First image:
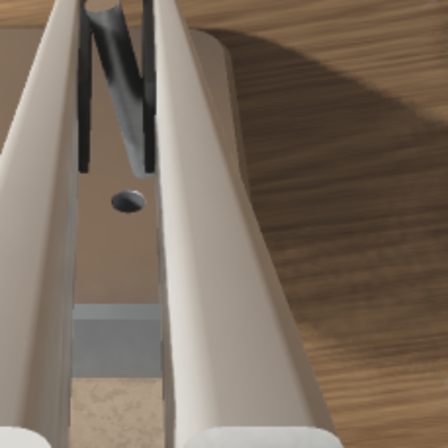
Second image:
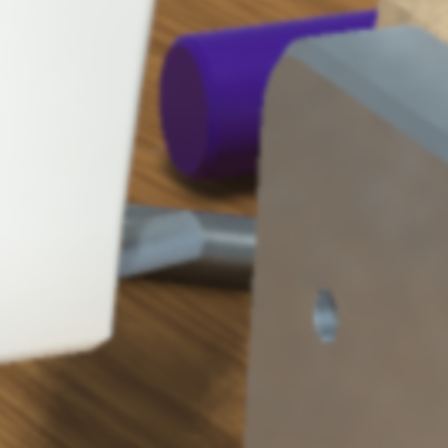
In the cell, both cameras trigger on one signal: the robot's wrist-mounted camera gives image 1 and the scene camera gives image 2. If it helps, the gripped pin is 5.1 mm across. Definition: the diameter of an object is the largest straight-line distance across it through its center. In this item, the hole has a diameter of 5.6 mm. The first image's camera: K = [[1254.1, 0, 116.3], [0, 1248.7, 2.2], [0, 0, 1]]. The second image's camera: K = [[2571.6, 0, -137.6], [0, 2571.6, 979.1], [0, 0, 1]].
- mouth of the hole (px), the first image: (128,201)
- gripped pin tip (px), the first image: (148,167)
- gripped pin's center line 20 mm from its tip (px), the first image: (119,64)
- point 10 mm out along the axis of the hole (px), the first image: (128,154)
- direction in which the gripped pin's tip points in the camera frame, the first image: [0.23, 0.83, 0.50]
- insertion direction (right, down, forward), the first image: [0.00, 0.86, 0.51]
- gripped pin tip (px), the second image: (189,235)
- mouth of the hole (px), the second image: (325,315)
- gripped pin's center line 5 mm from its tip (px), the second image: (149,244)
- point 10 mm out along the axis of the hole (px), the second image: (239,328)
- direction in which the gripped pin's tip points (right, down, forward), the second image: [0.87, -0.31, 0.38]
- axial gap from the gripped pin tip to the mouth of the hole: 14.9 mm
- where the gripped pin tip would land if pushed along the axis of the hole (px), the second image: (320,216)
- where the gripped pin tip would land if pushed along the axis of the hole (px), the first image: (147,240)

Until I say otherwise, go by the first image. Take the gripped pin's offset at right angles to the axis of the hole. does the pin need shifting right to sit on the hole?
no

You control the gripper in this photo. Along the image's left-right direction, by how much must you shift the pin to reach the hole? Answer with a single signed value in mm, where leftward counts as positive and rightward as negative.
+3.3 mm

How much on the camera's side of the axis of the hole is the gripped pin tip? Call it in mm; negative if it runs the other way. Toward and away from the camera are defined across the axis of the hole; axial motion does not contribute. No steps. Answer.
9.8

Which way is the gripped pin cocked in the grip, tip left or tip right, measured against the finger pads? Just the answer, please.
right
